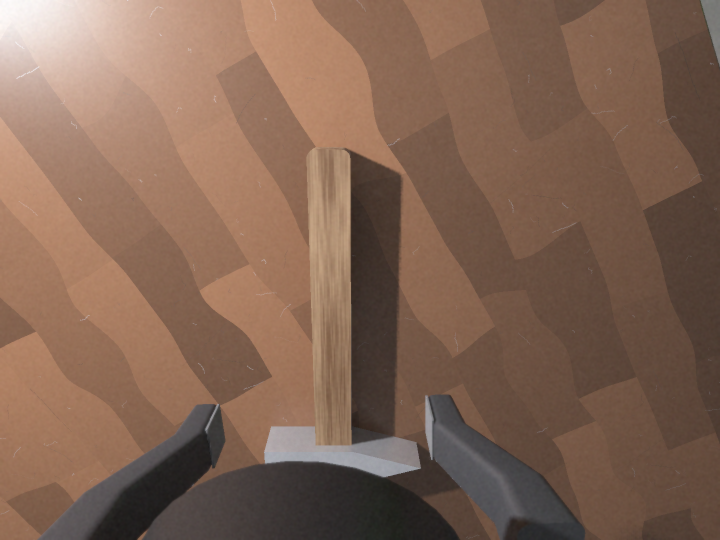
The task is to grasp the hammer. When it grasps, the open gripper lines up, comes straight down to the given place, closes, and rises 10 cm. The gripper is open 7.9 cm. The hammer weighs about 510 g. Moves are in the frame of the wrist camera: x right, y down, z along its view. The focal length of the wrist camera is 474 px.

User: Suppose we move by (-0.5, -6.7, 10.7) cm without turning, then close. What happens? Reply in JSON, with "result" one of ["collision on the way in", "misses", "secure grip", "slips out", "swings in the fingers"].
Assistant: {"result": "swings in the fingers"}

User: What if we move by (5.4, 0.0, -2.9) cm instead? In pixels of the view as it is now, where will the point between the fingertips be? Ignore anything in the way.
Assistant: (481, 446)

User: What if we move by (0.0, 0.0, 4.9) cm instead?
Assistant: (331, 387)

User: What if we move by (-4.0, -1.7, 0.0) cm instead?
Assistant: (221, 375)

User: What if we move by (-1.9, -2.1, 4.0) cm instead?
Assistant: (290, 347)

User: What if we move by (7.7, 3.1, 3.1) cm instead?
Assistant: (498, 465)

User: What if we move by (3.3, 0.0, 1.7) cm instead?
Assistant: (404, 405)

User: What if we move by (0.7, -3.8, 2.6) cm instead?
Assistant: (343, 314)

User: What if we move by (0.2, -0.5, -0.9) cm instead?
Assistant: (327, 413)
